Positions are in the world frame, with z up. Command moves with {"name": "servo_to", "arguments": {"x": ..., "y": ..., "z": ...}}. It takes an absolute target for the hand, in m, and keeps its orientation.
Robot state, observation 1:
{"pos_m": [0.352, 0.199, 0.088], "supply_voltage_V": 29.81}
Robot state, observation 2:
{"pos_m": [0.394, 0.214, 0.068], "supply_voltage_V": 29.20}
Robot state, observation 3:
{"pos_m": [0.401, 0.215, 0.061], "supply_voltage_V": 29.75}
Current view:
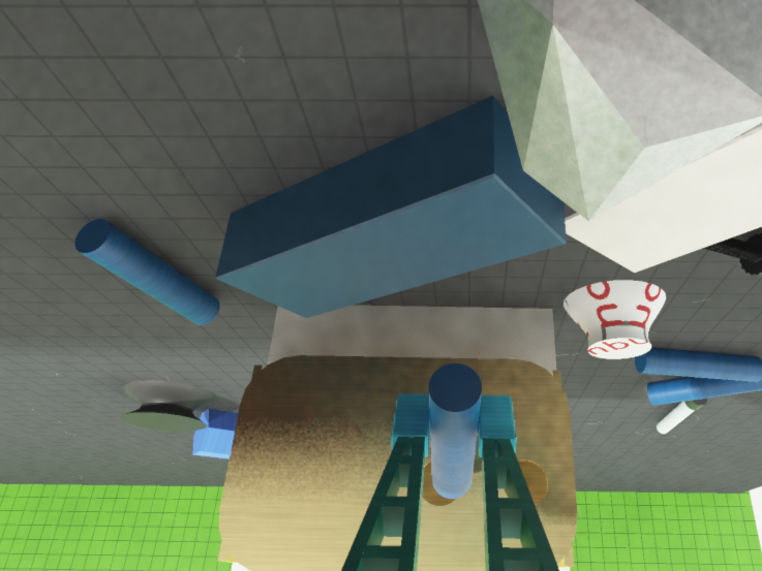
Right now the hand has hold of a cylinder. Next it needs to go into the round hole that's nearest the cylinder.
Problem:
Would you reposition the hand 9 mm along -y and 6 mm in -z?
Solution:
{"name": "servo_to", "arguments": {"x": 0.401, "y": 0.206, "z": 0.055}}
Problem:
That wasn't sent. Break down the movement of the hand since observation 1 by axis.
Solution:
[0.049, 0.016, -0.027]
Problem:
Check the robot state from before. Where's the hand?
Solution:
[0.401, 0.215, 0.061]
